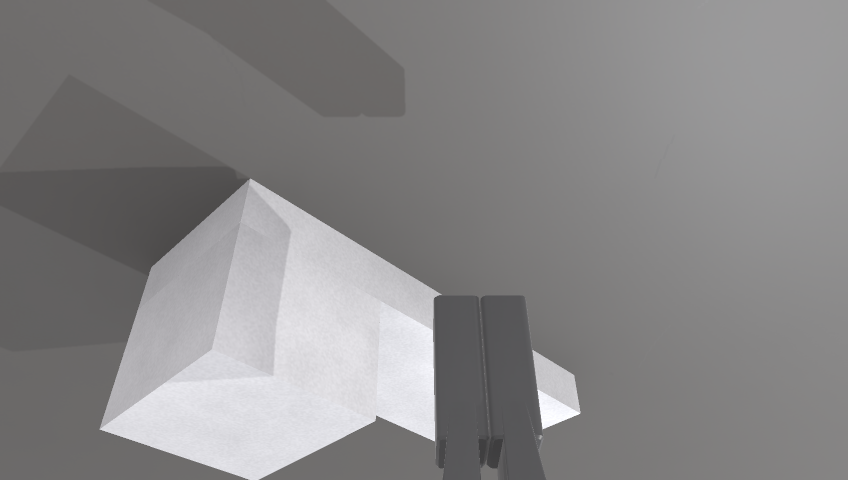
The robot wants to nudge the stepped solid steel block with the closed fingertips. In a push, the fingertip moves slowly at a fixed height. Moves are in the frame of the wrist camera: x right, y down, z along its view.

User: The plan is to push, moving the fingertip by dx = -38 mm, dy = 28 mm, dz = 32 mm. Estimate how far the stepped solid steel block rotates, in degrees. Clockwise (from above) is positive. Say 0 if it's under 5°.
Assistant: -17

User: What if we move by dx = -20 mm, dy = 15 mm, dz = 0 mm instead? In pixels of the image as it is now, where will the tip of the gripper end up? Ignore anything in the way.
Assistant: (379, 388)

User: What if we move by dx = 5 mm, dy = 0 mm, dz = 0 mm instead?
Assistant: (504, 312)

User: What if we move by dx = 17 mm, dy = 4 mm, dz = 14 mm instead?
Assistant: (550, 325)

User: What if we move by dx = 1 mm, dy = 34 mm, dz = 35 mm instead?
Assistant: (472, 432)

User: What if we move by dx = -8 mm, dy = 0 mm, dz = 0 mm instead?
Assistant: (439, 312)

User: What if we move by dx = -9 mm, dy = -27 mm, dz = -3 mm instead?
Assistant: (434, 179)
